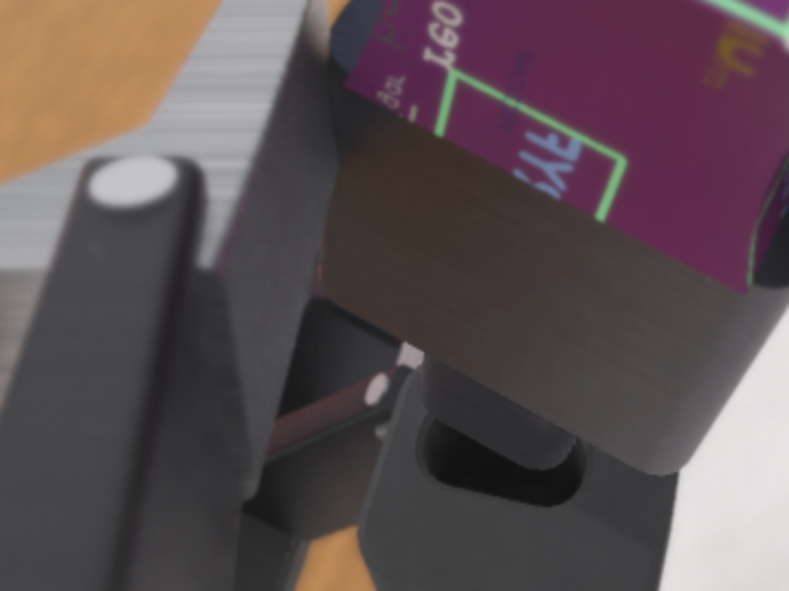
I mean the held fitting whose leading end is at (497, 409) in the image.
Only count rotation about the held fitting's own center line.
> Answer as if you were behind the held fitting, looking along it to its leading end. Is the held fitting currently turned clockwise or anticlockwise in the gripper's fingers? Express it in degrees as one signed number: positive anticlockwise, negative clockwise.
-27
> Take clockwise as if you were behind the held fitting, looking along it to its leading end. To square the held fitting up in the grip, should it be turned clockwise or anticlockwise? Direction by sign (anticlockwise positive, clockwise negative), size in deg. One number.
+27
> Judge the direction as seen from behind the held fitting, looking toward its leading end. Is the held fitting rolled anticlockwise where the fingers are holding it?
no
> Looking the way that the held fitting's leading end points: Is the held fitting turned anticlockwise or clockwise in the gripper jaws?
clockwise
